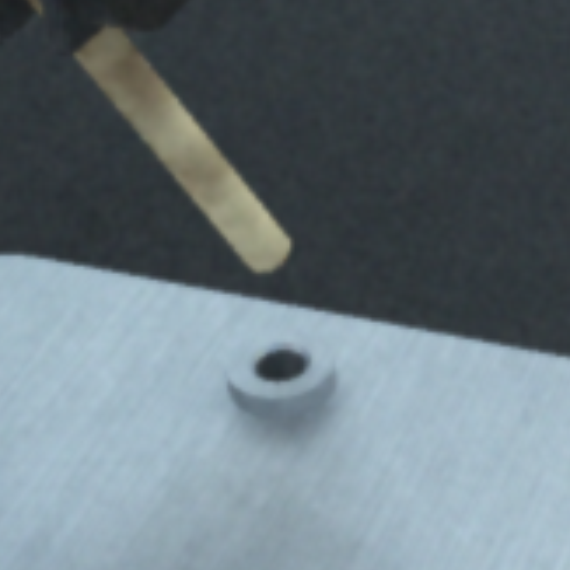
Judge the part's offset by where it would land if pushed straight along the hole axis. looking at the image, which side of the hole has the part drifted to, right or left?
right

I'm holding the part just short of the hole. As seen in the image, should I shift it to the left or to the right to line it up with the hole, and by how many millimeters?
To the left, 0.6 mm

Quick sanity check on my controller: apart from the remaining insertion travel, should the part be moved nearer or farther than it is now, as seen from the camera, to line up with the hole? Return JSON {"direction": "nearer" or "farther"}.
{"direction": "nearer"}

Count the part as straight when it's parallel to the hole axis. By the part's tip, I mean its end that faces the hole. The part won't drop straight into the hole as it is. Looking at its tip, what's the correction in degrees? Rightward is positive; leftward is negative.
-27°

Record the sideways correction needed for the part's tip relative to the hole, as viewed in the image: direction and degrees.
Left, 27°
